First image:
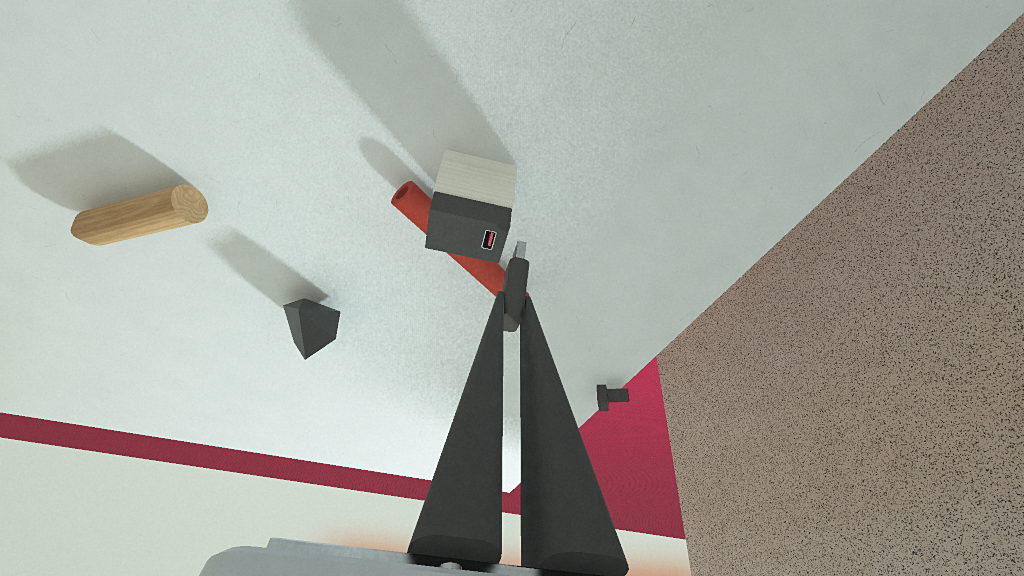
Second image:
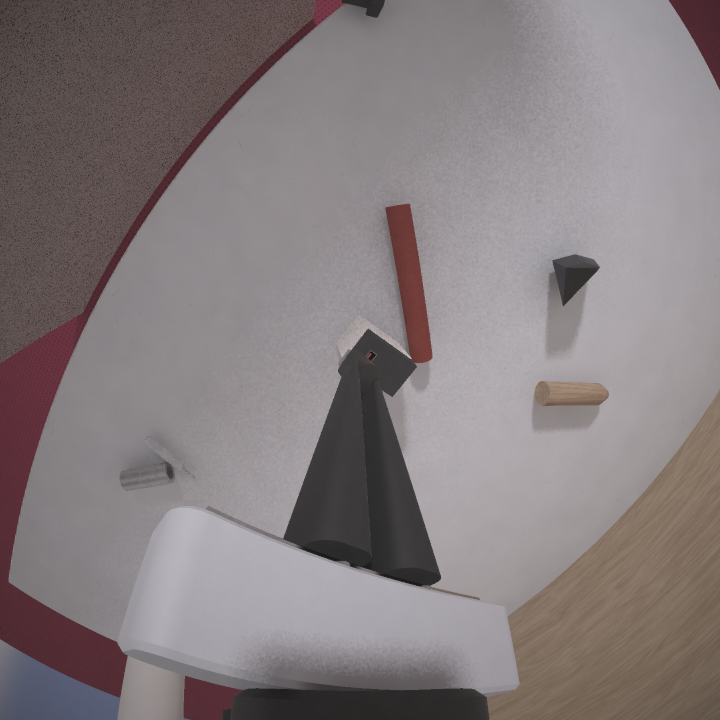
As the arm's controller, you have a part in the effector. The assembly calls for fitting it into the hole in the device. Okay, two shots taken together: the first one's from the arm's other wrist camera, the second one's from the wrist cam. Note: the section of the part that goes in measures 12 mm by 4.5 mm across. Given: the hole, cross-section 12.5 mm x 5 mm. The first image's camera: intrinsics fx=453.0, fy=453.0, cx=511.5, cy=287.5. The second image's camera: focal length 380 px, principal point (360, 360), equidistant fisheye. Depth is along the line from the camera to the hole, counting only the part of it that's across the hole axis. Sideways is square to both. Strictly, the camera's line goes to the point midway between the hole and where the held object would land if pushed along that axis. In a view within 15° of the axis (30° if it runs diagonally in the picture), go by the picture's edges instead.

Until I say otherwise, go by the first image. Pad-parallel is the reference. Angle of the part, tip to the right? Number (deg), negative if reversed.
1
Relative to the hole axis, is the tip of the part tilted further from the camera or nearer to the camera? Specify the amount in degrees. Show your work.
If it were straight, the part would be seen about 45° from end-on
It's seen about 53° from end-on
Its tail end leans 53 - 45 = 8° further from the camera, so its tip points nearer to the camera
Answer: 8 deg nearer
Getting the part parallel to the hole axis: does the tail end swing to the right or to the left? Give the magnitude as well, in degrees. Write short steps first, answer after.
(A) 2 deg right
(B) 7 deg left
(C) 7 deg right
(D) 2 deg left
Tip at (519, 248)
30 mm back along its center line: (512, 299)
If it were straight, that would be at (516, 294)
The difference has a component of 2.7 px to the left
At about 2.17 px/mm, that's 2.7 / 2.17 = 1.2 mm
Its tail end leans asin(1.2 / 30) = 2° that way, so its tip points to the right
Answer: A
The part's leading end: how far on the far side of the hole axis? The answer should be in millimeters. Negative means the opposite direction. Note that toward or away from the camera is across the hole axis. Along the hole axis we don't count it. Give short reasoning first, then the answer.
The first image: tip at (519, 248), hole at (488, 240)
The second image: tip at (345, 358), hole at (367, 360)
Let g be the gap along the axis, d the offset away from the first image's camera, and s the offset to the right in the first image
s ≈ 16.0 mm
In the first image it looks 1.7 mm out along the axis: 0.7 g + 0.71 d - 0.03 s = 1.7
In the second image it looks -7.6 mm out along the axis: 0.41 g - 0.5 d - 0.76 s = -7.6
Solving: g = 6.8 mm, d = -3.6 mm
Answer: -3.6
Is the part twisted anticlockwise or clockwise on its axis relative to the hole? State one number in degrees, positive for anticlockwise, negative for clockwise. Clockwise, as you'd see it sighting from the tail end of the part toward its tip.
0
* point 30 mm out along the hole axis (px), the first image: (482, 284)
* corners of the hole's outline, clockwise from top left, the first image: (486, 230), (495, 232), (491, 249), (481, 247)
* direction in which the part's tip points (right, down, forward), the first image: [0.12, -0.84, 0.53]
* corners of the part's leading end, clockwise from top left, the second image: (348, 348), (353, 352), (343, 367), (337, 364)
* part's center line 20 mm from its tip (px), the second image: (353, 367)
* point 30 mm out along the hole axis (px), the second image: (377, 378)
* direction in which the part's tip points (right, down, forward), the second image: [-0.28, -0.26, 0.93]
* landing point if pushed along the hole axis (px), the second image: (344, 354)
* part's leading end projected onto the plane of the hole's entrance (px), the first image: (520, 238)
